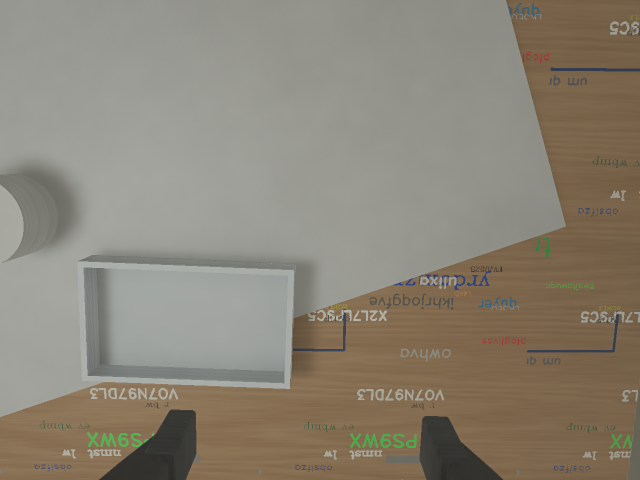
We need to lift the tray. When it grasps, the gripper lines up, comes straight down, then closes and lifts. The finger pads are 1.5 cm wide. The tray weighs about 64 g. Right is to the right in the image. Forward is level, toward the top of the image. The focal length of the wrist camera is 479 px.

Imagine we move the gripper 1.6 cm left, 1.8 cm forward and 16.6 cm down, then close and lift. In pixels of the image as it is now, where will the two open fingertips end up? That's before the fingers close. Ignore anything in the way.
[232, 274] and [348, 278]

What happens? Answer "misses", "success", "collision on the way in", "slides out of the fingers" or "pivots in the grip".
collision on the way in

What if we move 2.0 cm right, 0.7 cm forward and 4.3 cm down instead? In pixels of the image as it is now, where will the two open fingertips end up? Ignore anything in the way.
[264, 363] and [445, 368]

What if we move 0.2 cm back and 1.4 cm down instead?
[205, 417] and [412, 422]

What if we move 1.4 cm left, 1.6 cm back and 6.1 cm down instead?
[200, 393] and [364, 397]

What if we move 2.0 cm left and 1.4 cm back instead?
[142, 468] and [363, 474]

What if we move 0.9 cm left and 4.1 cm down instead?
[198, 381] and [379, 385]

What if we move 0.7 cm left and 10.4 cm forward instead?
[162, 138] and [410, 146]

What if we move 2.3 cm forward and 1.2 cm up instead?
[184, 390] and [430, 396]
